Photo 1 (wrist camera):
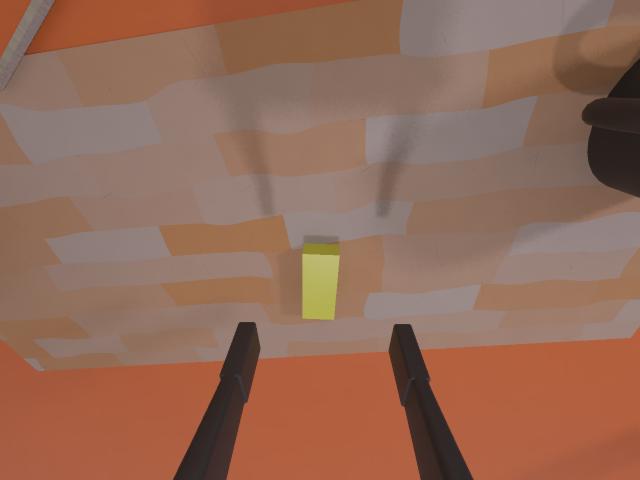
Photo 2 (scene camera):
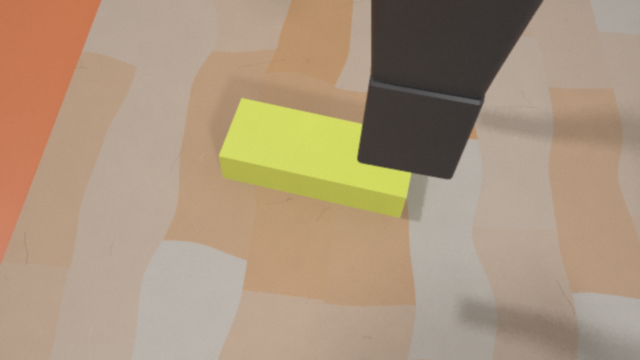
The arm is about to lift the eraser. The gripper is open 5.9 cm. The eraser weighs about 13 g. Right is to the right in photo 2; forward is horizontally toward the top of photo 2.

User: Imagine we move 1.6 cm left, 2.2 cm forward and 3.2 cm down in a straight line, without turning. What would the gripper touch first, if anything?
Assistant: Nothing
